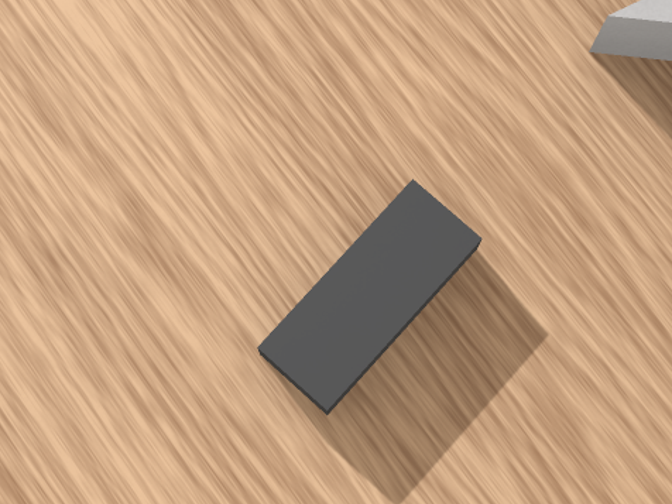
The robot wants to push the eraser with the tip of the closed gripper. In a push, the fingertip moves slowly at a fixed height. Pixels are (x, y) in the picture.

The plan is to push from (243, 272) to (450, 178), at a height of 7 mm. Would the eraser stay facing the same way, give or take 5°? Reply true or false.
false
